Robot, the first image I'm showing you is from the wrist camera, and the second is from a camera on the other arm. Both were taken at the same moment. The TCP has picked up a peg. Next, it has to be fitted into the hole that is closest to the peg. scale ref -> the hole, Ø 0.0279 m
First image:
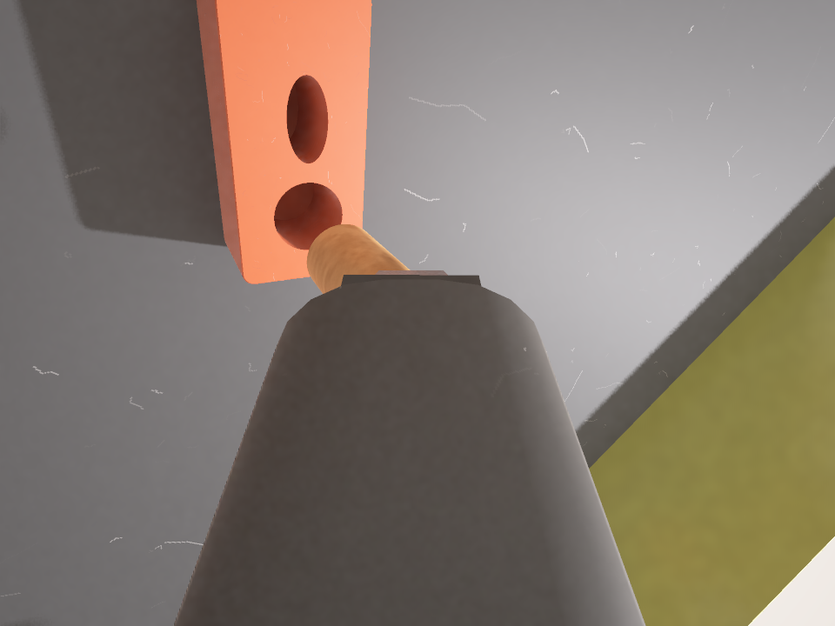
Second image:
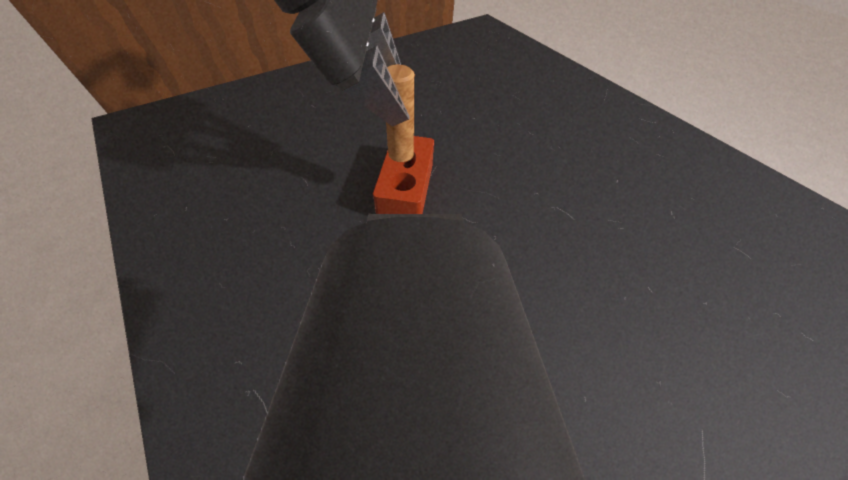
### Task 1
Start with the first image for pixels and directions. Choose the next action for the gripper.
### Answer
Shift the peg 1 mm to the right. Then guide it straight in.
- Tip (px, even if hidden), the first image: [339, 256]
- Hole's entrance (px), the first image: [309, 217]
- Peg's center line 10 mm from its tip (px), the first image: [351, 268]
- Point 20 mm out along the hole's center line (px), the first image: [326, 235]
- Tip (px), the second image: [400, 155]
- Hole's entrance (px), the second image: [403, 181]
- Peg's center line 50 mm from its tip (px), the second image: [399, 108]
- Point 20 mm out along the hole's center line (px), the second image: [402, 167]
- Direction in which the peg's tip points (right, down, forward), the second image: [-0.03, 0.57, 0.82]
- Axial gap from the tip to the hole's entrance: 36 mm
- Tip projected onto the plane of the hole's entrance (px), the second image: [401, 182]
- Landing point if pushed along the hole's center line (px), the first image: [306, 220]
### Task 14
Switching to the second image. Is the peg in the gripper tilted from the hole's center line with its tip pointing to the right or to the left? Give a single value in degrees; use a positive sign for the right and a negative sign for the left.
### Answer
0
